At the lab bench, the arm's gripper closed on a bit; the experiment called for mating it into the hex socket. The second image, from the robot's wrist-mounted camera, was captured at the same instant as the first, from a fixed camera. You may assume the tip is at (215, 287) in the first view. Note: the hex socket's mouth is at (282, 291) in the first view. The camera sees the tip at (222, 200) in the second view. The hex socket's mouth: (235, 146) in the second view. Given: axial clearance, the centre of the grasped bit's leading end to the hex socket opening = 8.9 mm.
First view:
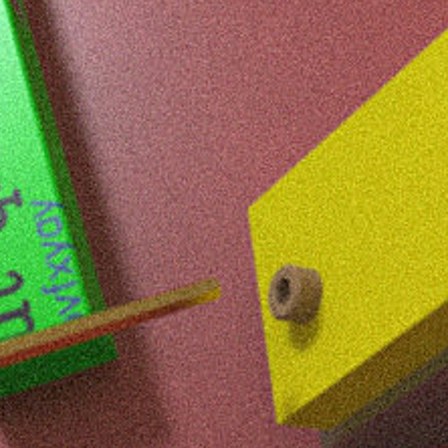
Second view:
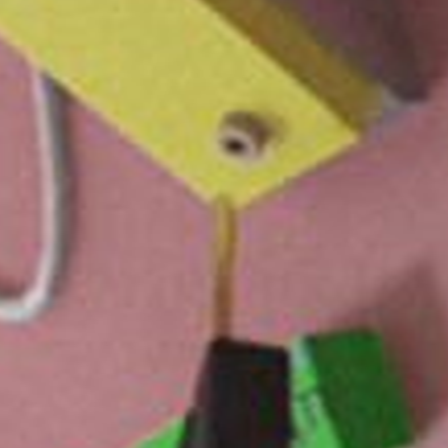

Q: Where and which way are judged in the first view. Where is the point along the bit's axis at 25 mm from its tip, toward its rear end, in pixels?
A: (40, 341)

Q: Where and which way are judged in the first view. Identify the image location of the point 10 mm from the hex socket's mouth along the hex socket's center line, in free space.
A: (216, 279)

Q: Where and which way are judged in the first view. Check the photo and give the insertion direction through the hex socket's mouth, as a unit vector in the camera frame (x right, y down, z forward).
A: [0.72, 0.17, 0.67]

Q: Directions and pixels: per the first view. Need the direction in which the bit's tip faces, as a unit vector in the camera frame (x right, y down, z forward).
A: [0.68, -0.25, 0.69]

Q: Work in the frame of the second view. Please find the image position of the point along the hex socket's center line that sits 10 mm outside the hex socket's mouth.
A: (209, 197)

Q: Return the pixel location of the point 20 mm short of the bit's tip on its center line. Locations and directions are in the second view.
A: (219, 300)

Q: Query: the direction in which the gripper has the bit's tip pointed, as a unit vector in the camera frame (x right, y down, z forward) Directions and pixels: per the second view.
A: [0.07, -0.72, 0.69]

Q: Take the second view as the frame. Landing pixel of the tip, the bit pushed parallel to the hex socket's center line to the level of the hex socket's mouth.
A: (246, 155)

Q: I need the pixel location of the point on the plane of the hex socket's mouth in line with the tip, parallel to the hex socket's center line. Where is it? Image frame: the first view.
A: (273, 298)

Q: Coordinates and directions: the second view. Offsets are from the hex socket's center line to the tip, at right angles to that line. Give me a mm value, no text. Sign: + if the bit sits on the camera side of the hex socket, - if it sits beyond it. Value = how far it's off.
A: -0.8

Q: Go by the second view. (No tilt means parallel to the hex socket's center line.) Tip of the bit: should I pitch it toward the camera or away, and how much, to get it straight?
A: Toward, 18°

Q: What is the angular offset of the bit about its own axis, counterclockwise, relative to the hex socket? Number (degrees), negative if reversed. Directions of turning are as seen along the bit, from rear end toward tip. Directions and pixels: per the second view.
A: 4

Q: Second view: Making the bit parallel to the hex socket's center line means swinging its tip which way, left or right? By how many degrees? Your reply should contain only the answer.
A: Right, 16 degrees

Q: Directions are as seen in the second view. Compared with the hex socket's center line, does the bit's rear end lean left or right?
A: Right
